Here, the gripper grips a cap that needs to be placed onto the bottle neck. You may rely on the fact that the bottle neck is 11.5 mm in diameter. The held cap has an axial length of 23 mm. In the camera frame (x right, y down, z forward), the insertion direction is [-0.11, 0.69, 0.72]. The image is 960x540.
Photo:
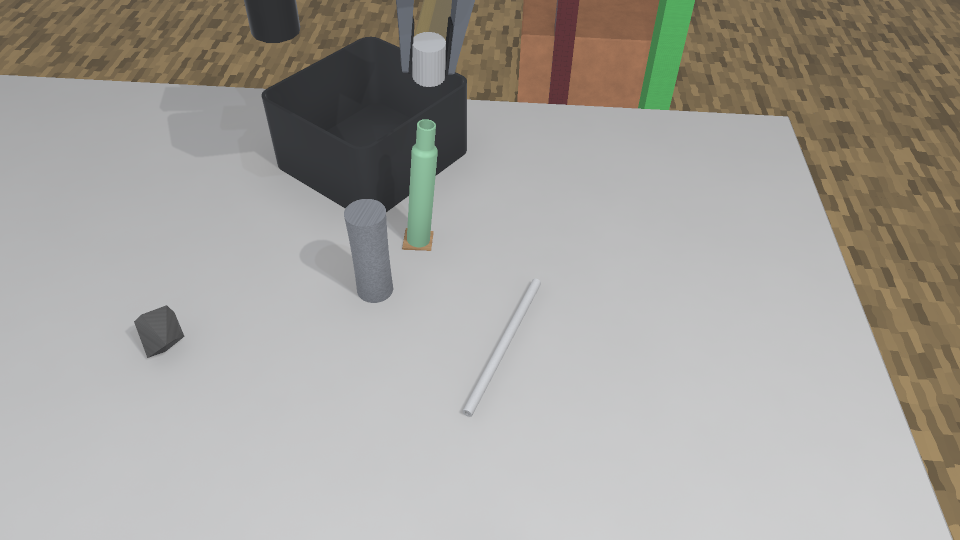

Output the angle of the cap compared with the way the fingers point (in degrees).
10
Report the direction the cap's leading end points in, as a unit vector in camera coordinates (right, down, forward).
[-0.06, 0.60, 0.80]
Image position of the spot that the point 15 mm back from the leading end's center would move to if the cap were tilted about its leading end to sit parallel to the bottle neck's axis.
[430, 53]
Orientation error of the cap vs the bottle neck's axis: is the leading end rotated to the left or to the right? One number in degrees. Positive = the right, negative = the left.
3
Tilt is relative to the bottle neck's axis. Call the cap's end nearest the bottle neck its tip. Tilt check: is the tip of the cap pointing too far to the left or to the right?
right
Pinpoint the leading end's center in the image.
[428, 76]
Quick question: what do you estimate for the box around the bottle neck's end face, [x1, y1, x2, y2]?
[417, 119, 436, 130]
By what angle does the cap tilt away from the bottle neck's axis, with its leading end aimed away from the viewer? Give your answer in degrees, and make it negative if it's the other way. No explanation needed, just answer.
7
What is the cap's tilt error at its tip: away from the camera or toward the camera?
The tip is off by 7° away from the camera.
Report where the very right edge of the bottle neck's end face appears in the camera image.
[436, 125]
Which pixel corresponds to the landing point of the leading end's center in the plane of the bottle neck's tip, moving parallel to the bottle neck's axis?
[425, 124]
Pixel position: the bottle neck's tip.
[426, 124]
